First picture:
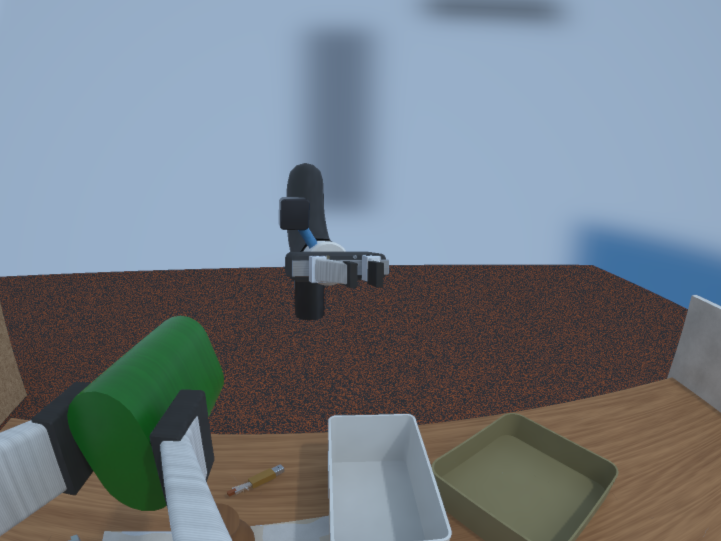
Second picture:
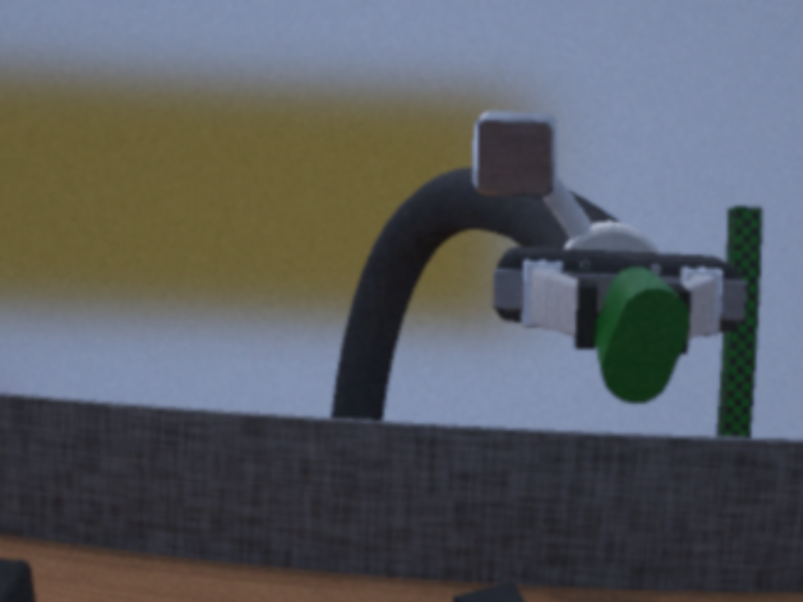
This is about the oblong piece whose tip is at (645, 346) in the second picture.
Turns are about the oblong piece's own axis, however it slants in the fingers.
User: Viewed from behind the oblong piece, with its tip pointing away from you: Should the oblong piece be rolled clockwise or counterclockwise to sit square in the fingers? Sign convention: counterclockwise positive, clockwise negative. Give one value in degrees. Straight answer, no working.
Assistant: -18.4

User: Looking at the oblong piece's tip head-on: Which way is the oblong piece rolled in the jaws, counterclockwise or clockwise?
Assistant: clockwise

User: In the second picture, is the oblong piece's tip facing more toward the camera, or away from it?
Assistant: toward
